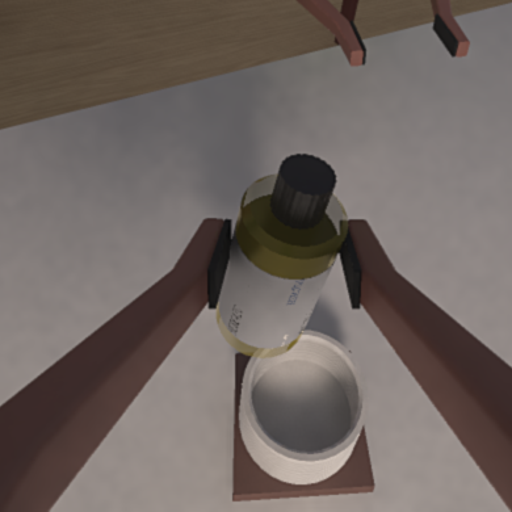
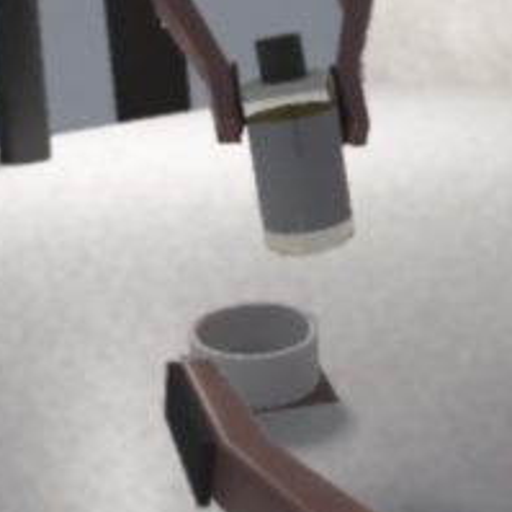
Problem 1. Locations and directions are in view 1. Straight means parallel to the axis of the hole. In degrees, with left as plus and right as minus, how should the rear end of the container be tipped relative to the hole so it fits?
+6.3°

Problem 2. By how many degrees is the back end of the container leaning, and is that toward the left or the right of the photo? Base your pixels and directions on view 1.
6.3°, toward the right.

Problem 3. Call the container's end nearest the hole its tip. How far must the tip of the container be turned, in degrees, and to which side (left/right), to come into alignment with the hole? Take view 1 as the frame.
6.3 degrees, right

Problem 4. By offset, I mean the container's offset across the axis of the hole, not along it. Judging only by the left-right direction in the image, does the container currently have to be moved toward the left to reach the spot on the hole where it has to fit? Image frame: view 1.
No

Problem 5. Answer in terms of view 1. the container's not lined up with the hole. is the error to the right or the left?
to the left

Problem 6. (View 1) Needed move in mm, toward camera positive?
3.4 mm

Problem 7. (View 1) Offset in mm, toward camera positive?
-3.4 mm
